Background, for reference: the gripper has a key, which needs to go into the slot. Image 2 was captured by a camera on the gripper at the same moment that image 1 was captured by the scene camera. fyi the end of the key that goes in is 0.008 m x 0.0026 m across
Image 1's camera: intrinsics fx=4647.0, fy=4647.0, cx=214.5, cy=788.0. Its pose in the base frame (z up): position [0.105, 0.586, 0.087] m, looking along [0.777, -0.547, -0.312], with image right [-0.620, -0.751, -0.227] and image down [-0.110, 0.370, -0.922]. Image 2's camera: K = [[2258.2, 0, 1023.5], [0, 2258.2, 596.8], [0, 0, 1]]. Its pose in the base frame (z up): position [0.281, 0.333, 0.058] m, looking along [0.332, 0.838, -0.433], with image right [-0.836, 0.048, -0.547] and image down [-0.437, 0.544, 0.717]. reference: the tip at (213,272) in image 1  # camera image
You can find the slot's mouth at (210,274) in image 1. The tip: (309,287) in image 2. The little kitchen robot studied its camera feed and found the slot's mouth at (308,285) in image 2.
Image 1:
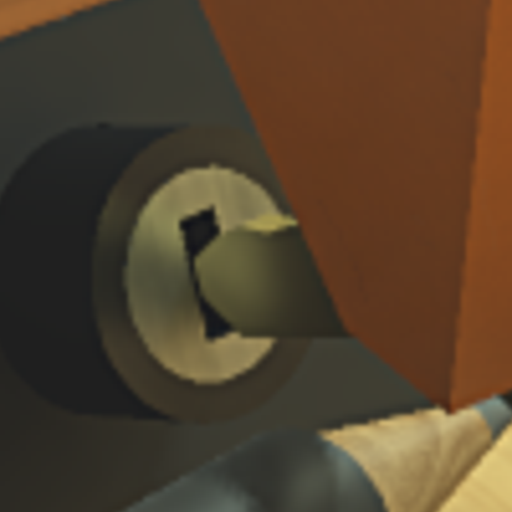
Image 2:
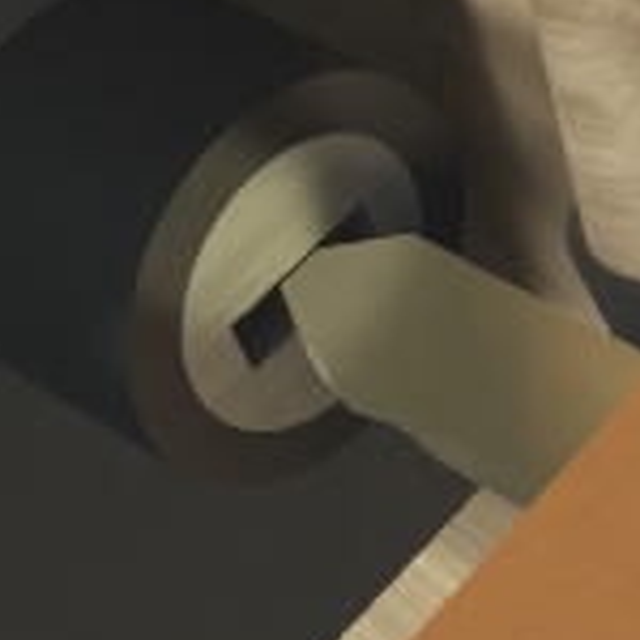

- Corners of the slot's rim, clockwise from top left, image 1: (177,220), (213,205), (242,328), (207,343)
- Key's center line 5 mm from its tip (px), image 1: (262,272)
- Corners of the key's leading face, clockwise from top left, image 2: (279,284), (318,249), (338,289), (301,325)
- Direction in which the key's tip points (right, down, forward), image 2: [-0.82, -0.43, 0.37]
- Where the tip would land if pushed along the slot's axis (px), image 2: (306,285)
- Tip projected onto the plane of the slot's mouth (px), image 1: (210,272)
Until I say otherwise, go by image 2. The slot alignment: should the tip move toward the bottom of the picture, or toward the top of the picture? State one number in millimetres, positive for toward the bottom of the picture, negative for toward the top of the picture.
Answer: 0
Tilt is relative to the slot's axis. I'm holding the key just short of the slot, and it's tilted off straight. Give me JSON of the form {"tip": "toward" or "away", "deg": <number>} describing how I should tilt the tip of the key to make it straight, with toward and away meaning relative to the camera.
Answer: {"tip": "toward", "deg": 2}
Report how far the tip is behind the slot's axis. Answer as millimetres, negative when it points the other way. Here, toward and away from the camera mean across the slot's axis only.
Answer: 0
